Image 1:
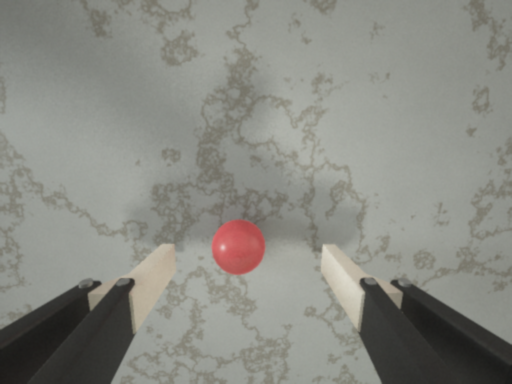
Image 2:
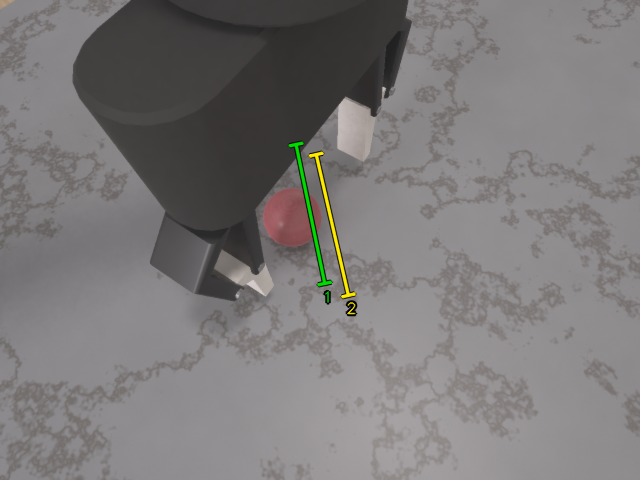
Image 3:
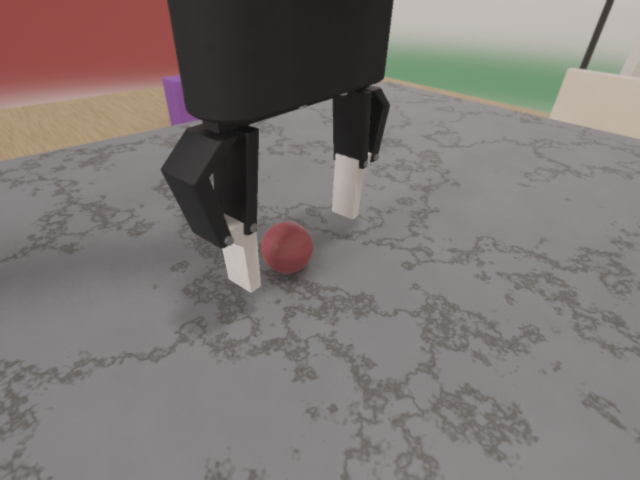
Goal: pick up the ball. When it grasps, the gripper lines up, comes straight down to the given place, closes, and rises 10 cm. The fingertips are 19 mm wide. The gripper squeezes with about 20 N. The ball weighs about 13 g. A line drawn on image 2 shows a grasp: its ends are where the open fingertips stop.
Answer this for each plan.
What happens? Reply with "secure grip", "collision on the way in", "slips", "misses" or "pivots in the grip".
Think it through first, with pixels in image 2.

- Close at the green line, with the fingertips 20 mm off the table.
Open fingertips: [296, 144] and [324, 283]
Way in: clear.
The fingers overlap it by 15 mm from their tips.
Width at the pads: 32 mm
Once gripped, the pads press on it about 10° from head-on.
Weight: about 13 g
Center of mass: [292, 217], 9 mm horizontally from the middle of where it's gripped
The pads can hold that.
Answer: secure grip
